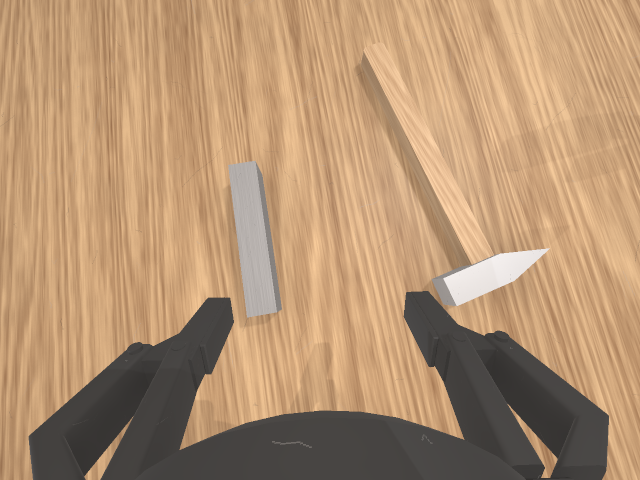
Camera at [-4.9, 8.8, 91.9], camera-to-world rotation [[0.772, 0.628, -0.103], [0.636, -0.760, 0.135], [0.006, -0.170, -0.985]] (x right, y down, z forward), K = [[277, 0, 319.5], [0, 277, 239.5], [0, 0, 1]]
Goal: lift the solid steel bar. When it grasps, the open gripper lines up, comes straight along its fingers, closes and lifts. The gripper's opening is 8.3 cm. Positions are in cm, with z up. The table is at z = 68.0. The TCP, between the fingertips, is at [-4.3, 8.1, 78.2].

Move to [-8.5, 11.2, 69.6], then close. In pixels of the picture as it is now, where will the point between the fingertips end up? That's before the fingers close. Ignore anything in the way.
[304, 236]

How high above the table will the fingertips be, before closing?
1.6 cm

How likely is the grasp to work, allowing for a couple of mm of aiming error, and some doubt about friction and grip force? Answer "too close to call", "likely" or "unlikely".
unlikely

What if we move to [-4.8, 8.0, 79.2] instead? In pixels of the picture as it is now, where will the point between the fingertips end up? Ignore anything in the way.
[310, 302]

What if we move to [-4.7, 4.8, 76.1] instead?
[275, 347]

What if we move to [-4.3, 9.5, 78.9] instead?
[339, 282]

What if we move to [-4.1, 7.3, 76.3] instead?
[313, 317]
